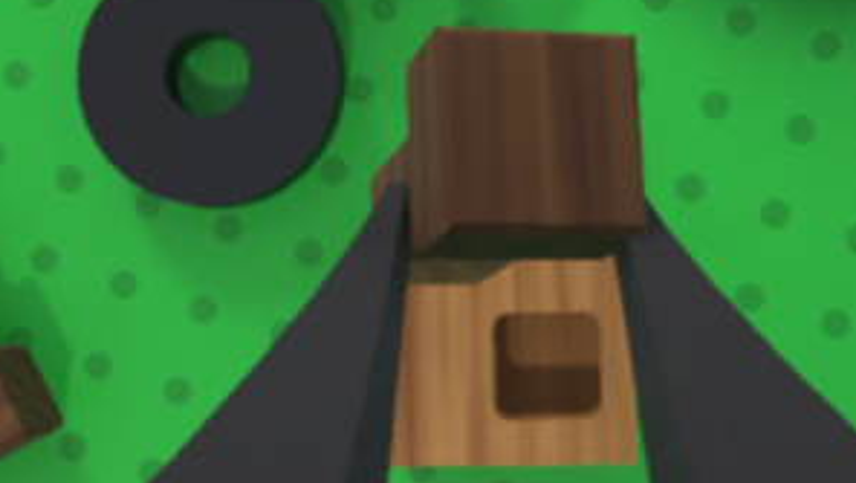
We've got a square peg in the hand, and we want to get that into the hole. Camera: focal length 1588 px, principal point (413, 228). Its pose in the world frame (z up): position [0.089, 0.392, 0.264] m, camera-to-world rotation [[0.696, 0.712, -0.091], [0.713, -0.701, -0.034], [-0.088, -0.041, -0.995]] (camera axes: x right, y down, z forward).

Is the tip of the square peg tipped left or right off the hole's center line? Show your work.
Tip at (428, 228)
50 mm back along its center line: (541, 132)
If it were straight, that would be at (387, 206)
The difference has a component of 152.2 px right
At about 10.14 px/mm, that's 152.2 / 10.14 = 15.0 mm
Its back end leans asin(15.0 / 50) = 17° that way, so its tip points left
So: Left
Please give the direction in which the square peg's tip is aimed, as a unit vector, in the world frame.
[-0.10, -0.32, -0.94]
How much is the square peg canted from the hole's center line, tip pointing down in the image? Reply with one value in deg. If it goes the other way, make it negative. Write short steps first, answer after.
Tip at (428, 228)
50 mm back along its center line: (541, 132)
If it were straight, that would be at (387, 206)
The difference has a component of 76.1 px up in the image
At about 10.13 px/mm, that's 76.1 / 10.13 = 7.5 mm
Its back end leans asin(7.5 / 50) = 9° that way, so its tip points down in the image
So: 9
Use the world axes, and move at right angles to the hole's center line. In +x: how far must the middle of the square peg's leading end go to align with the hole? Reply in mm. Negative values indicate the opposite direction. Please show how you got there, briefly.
Move right ≈ 15.0 mm, along [0.70, 0.72, 0.00]
Move down in the image ≈ 19.5 mm, along [0.72, -0.70, 0.00]
x: 15.0 × 0.7 + 19.5 × 0.72 = 24.5 mm
So: 24.5
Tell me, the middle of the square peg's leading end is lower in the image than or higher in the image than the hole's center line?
Higher
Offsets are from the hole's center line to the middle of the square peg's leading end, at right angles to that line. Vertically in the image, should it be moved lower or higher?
Lower
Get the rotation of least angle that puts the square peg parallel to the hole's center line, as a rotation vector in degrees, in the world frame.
[19, -6, 0]
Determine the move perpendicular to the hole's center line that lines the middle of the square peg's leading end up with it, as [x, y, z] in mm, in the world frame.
[24.4, -2.9, 0.0]
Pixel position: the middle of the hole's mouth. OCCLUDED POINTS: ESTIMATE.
(546, 366)
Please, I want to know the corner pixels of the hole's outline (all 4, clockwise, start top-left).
(491, 313), (599, 311), (602, 419), (493, 420)
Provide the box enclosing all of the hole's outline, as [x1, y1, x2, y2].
[491, 311, 602, 420]
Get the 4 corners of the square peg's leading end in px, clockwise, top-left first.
(370, 170), (481, 172), (486, 285), (372, 284)
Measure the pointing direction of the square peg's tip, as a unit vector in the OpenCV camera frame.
[-0.22, 0.19, 0.96]
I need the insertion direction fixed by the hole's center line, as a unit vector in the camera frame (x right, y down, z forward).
[0.09, 0.04, 1.00]
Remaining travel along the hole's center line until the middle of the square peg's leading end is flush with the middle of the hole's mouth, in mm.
Unclear when looking along the axis: roughly 19 to 45 mm. A look from the side would settle it.
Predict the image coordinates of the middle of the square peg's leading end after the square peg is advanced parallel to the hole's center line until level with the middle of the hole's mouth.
(448, 238)
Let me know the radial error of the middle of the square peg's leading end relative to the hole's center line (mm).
24.6 mm
